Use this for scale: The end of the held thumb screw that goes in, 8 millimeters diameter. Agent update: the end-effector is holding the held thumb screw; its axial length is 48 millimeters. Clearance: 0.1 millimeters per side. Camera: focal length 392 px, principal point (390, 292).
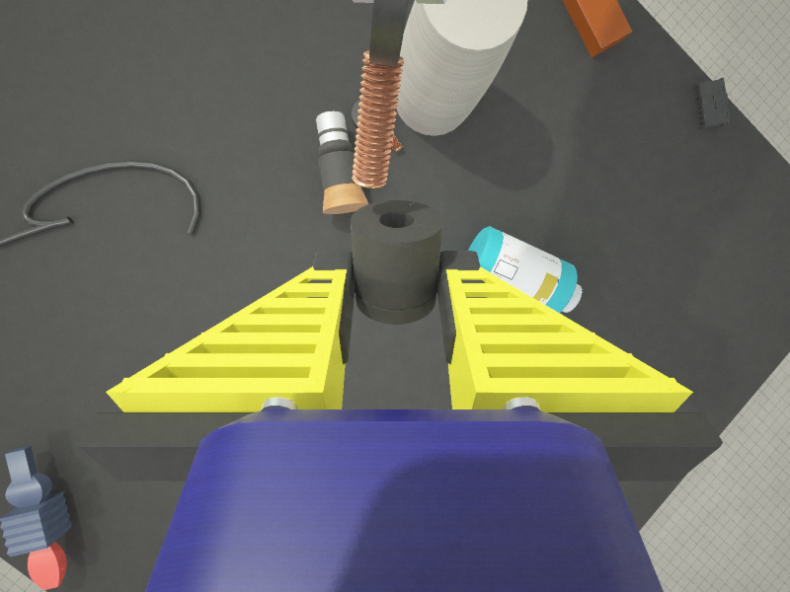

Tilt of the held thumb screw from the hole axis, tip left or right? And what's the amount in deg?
left, 8°
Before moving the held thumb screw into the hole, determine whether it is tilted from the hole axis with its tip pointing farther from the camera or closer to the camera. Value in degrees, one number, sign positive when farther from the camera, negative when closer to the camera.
2
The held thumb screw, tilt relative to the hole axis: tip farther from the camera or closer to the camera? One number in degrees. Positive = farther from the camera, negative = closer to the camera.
2
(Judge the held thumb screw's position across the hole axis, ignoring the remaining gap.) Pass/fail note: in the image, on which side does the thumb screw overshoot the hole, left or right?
Left
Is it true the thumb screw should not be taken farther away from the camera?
Yes
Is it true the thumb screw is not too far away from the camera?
No
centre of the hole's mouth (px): (396, 219)
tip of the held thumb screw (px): (369, 181)
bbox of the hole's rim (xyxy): [379, 211, 414, 227]
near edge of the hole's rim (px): (397, 227)
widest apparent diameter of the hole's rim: 35 px
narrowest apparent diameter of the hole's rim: 16 px
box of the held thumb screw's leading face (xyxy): [352, 173, 385, 188]
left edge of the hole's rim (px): (379, 219)
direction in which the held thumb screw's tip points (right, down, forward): [-0.15, 0.77, 0.63]
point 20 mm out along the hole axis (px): (397, 130)
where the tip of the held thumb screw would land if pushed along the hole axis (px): (370, 215)
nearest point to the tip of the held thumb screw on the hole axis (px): (396, 184)
